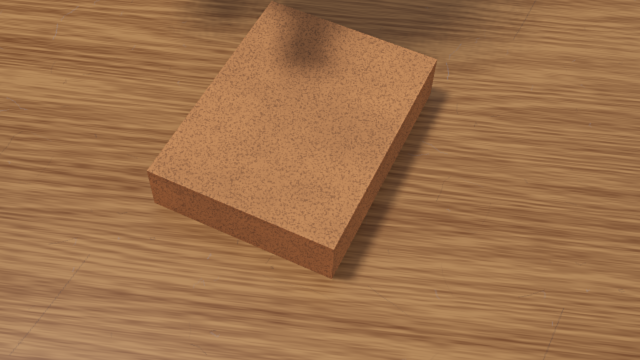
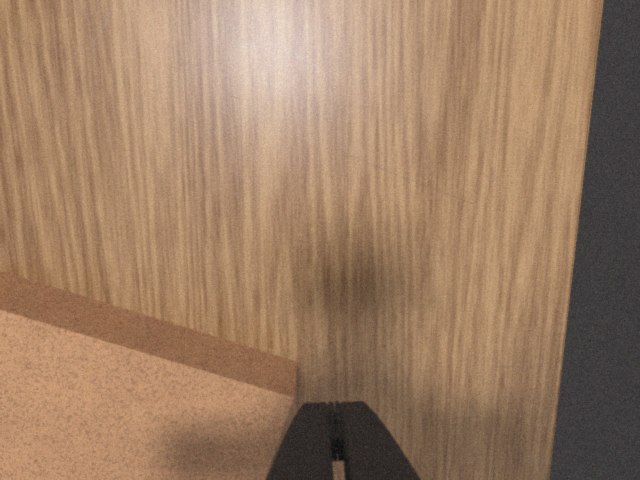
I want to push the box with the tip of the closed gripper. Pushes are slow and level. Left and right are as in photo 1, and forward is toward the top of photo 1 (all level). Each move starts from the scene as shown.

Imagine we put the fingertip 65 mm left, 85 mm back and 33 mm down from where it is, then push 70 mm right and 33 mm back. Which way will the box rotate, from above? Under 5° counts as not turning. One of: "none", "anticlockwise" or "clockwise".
anticlockwise

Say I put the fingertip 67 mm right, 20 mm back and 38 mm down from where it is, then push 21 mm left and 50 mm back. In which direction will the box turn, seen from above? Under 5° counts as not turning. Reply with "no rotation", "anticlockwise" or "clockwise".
clockwise

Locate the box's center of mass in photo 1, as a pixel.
[299, 129]

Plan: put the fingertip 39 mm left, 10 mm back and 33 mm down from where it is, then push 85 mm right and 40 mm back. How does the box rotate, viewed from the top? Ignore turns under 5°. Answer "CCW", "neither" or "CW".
CW

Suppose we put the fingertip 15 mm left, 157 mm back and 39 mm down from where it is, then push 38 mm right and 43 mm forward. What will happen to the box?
It slides, and turns counterclockwise by about 15° (seen from above).

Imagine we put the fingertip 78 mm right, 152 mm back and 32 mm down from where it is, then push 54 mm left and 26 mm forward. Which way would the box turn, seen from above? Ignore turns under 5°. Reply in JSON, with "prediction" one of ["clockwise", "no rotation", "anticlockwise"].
{"prediction": "clockwise"}

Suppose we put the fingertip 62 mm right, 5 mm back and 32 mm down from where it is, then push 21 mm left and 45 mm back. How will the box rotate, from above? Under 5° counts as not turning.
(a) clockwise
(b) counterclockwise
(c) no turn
c

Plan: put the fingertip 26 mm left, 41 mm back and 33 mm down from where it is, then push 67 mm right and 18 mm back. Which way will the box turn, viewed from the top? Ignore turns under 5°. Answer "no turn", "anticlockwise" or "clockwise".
clockwise

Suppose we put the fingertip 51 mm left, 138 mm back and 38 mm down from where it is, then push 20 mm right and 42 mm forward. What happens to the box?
It slides, and turns clockwise by about 20° (seen from above).

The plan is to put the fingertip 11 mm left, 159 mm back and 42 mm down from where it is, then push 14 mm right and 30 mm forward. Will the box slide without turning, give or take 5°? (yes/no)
yes

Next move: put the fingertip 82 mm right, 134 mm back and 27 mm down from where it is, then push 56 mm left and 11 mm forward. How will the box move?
It slides, and turns clockwise by about 20° (seen from above).

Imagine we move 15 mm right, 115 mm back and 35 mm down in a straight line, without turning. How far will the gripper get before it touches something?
About 73 mm

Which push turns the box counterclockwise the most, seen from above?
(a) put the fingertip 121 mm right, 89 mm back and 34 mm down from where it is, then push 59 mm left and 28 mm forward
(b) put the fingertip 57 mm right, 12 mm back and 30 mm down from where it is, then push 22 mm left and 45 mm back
(a)
